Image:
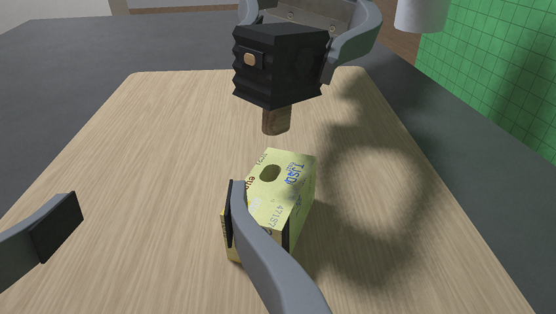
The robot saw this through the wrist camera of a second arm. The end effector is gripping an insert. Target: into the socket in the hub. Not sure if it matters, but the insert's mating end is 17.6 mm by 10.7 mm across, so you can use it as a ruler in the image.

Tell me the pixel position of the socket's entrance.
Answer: x=270, y=172
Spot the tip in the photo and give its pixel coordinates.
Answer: x=275, y=130
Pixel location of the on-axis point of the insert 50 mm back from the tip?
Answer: x=282, y=35
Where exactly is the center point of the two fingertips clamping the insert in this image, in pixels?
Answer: x=282, y=58
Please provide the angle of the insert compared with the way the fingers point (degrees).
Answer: 81°
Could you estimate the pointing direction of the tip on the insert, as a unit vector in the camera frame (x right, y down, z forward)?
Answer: [-0.08, 0.86, 0.50]
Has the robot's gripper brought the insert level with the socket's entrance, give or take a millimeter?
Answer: no
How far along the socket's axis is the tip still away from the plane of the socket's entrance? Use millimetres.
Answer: 30.8 mm
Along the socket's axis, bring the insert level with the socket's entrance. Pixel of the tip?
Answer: x=277, y=173
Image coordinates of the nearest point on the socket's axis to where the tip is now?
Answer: x=268, y=129
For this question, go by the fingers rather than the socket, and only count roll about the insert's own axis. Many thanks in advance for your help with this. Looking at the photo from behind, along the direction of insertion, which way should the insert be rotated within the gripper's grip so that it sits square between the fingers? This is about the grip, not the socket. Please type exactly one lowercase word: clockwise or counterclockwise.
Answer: counterclockwise
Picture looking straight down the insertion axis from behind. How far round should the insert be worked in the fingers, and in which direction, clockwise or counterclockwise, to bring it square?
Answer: 33° counterclockwise
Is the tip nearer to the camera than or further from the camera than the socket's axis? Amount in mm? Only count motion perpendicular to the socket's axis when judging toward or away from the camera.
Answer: nearer, 1.2 mm
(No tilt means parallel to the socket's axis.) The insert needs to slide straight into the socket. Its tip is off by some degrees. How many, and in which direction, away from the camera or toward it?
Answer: 5 degrees, toward the camera.
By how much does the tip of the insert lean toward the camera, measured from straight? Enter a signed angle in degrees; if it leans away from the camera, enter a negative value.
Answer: 5°
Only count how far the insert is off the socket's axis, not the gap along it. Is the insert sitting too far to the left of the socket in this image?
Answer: No
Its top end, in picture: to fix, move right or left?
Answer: left
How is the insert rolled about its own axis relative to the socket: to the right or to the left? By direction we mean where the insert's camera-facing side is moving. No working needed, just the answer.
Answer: left
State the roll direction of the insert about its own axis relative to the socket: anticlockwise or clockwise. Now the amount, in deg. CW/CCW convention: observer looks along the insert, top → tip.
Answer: clockwise, 24°
